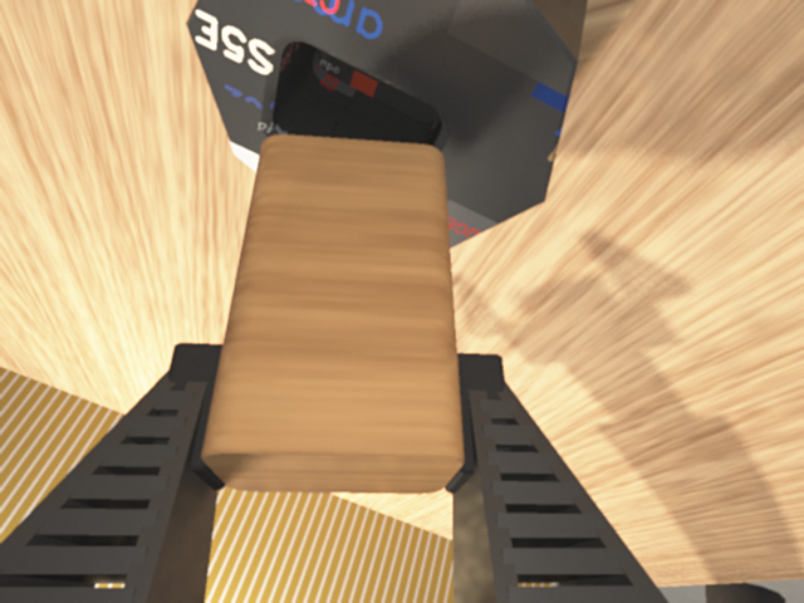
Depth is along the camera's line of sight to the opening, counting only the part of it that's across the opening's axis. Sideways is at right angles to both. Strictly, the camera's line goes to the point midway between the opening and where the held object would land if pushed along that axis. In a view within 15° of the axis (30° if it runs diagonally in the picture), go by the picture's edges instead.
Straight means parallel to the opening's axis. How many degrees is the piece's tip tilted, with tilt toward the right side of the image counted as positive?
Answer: -17°

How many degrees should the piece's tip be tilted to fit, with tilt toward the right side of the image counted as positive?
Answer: 17°

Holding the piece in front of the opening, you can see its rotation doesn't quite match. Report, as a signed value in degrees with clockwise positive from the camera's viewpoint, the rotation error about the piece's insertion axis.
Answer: -14 degrees

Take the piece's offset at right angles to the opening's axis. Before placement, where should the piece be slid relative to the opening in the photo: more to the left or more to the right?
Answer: It should be slid more to the left.

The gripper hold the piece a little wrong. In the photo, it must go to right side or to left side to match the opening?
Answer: Left side
